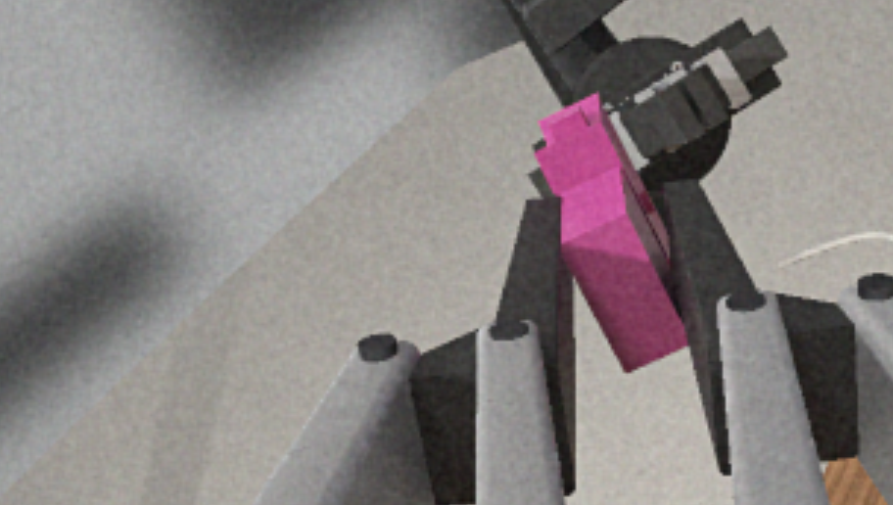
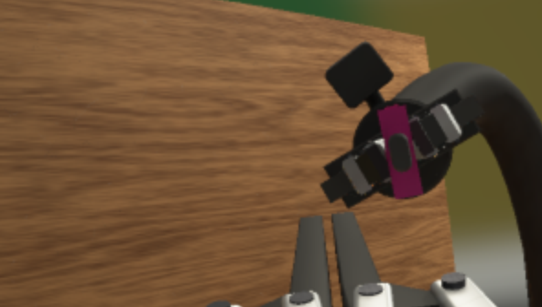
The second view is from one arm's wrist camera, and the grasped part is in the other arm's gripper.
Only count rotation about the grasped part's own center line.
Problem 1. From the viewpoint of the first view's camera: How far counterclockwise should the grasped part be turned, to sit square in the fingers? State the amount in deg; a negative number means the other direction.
-19
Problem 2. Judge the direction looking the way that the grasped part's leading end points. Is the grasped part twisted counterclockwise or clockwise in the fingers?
counterclockwise
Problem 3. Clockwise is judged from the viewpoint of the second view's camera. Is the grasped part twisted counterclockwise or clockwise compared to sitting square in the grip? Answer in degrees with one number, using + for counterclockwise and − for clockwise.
-19
